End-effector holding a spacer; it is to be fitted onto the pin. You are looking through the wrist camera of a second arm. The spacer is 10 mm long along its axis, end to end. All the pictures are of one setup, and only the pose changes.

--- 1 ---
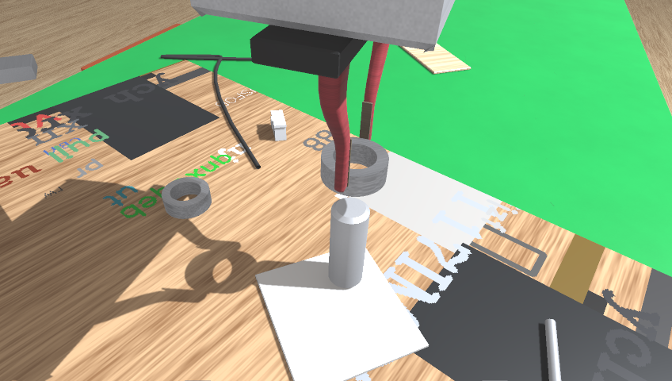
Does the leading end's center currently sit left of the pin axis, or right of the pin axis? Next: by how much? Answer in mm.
0.0 mm
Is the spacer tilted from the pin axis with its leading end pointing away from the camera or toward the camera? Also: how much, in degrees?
0°
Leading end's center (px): (353, 175)
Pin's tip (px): (350, 207)
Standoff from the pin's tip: 17.9 mm

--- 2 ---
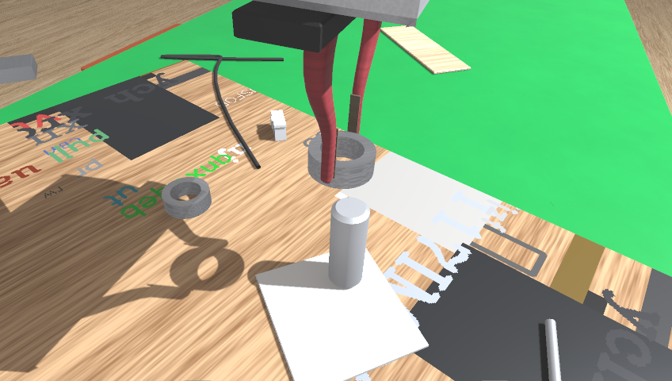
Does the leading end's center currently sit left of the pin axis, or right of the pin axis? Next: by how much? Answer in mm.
Left, 5.6 mm
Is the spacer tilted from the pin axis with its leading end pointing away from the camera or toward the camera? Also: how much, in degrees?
Toward, 2°
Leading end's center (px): (340, 169)
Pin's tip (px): (350, 207)
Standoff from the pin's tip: 20.4 mm
